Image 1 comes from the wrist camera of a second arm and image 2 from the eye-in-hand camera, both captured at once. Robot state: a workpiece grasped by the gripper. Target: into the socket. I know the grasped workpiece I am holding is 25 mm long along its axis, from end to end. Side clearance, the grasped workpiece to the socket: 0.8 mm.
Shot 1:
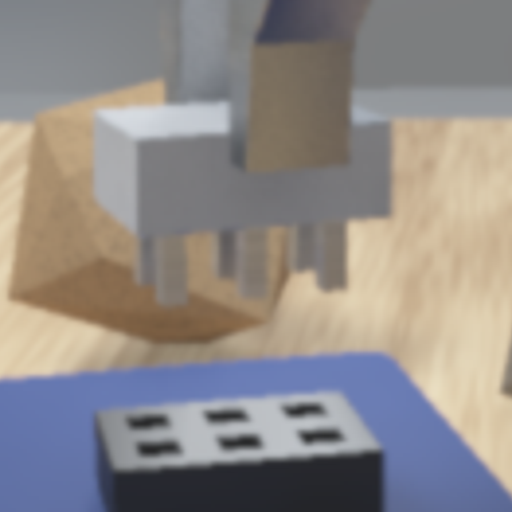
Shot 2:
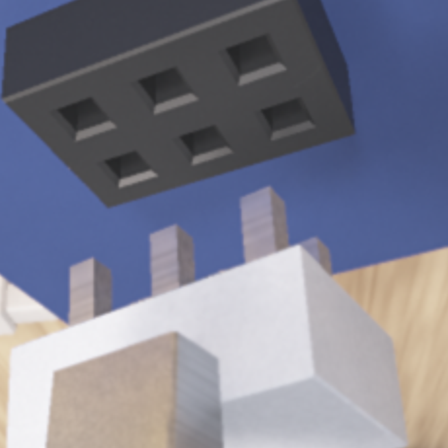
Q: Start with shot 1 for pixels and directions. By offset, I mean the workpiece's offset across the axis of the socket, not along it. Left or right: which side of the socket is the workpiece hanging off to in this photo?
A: right
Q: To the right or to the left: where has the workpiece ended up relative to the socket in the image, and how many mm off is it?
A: To the right, 1.5 mm
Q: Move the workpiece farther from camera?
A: No
